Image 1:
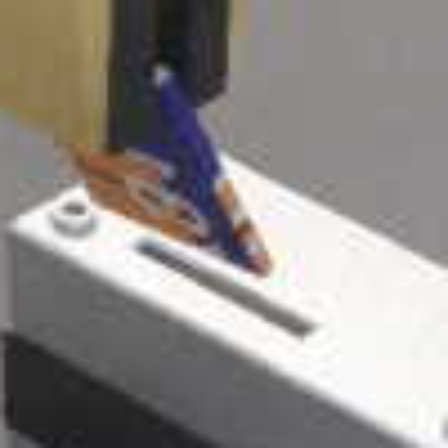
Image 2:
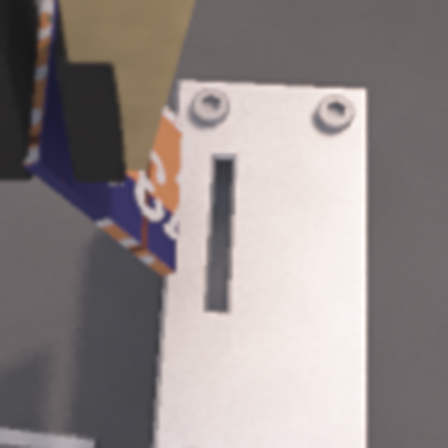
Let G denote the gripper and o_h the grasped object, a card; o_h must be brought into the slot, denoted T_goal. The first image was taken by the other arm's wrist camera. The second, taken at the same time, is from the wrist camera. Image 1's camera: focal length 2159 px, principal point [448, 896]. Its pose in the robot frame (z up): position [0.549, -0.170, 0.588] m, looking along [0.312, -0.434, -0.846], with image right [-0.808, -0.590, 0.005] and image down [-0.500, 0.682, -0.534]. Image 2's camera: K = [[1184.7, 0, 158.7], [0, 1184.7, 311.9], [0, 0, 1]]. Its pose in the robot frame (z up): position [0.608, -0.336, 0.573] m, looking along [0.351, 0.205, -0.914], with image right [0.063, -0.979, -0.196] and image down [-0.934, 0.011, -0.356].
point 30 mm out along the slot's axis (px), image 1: [233, 36]
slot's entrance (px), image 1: [222, 286]
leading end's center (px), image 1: [183, 235]
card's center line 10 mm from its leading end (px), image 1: [150, 179]
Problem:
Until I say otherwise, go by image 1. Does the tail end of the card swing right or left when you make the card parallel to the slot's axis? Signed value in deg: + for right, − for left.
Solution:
+20.3
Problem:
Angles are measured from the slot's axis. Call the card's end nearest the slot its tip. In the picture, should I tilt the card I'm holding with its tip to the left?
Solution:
Yes
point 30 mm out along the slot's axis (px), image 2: [230, 129]
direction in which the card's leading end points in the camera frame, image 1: [0.23, 0.30, 0.93]
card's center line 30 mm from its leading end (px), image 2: [49, 86]
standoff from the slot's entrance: 9.5 mm
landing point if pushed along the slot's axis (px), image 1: [181, 310]
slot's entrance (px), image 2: [220, 231]
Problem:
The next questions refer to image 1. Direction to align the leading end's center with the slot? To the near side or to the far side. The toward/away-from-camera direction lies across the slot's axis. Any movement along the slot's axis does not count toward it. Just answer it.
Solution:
far side
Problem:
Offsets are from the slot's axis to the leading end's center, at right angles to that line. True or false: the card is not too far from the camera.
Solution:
True
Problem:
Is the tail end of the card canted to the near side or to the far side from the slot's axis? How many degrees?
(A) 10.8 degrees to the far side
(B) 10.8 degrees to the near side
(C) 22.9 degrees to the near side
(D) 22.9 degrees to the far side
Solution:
C
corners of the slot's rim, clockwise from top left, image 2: [215, 156], [233, 157], [226, 309], [207, 308]
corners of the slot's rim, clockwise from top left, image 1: [132, 246], [148, 237], [315, 326], [300, 336]
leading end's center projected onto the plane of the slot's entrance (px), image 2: [173, 226]
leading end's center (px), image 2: [173, 198]
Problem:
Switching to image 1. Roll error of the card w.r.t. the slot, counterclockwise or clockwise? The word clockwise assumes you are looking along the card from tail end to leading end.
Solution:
counterclockwise
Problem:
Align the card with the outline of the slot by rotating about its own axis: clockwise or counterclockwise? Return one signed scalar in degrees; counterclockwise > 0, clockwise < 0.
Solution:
-2.0
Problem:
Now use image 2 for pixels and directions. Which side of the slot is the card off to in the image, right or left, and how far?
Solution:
Left, 7.0 mm
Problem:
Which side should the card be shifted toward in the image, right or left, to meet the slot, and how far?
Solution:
Right, 7.0 mm
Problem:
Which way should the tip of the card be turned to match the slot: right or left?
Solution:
Left
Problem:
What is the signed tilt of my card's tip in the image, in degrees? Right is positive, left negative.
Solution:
30.1°
